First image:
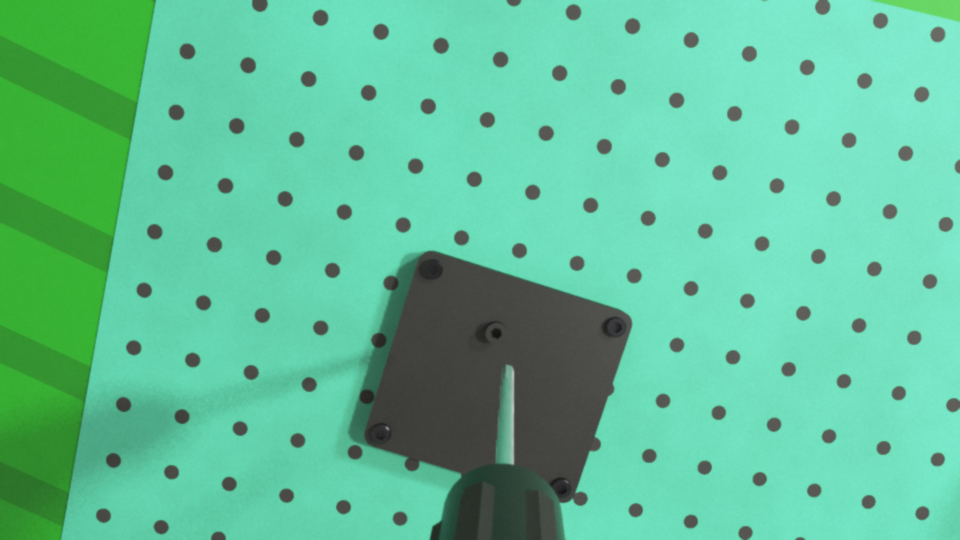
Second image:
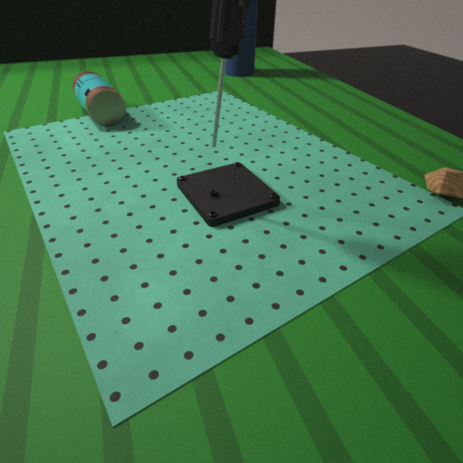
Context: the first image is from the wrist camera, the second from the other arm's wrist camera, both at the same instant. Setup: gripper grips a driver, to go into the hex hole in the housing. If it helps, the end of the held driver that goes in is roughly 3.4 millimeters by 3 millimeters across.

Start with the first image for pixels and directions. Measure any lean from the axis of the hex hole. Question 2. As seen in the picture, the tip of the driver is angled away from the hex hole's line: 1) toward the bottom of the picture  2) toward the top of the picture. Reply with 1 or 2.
2
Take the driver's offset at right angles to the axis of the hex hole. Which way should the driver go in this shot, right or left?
It should go left.
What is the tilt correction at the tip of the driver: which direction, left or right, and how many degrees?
Left, 4.3°
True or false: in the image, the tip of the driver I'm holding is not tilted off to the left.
True
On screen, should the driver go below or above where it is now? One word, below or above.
above
